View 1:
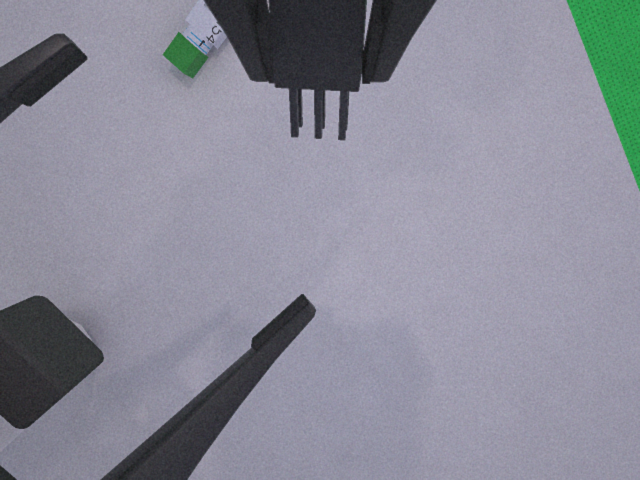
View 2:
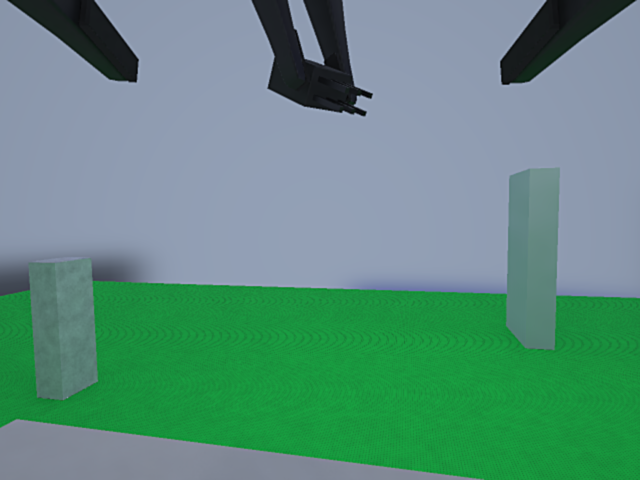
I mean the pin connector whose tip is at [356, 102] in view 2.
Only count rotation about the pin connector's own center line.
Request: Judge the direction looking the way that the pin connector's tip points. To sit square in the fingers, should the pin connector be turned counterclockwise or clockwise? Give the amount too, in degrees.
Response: Counterclockwise, 7°

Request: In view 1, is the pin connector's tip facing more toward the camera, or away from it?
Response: Away

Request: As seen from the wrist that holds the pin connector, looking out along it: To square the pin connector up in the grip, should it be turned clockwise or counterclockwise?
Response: Counterclockwise

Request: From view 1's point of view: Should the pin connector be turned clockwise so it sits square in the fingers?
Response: No
